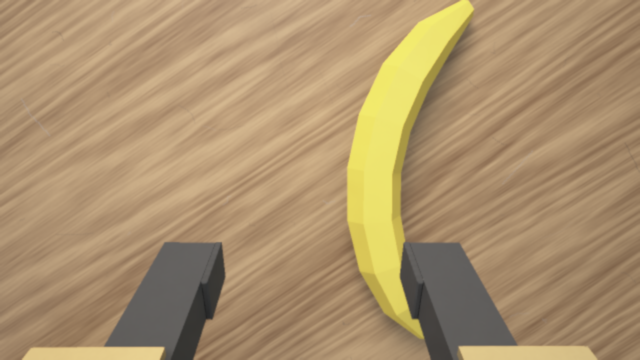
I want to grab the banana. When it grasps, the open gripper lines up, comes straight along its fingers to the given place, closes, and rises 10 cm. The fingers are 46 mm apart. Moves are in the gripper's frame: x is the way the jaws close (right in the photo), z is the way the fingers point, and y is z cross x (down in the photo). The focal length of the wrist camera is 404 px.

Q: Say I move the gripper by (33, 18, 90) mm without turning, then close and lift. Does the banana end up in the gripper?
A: No

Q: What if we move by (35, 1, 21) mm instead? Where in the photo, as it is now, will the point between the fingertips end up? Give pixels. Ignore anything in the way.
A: (427, 219)

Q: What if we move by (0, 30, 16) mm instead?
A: (312, 303)

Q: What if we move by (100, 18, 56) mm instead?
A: (558, 211)
